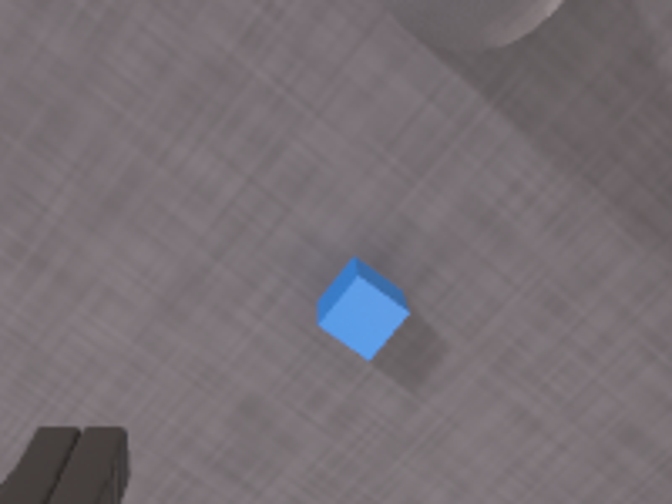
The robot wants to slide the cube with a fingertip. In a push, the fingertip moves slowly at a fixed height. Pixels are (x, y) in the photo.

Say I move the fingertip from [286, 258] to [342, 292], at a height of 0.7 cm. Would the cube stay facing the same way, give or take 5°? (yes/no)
yes
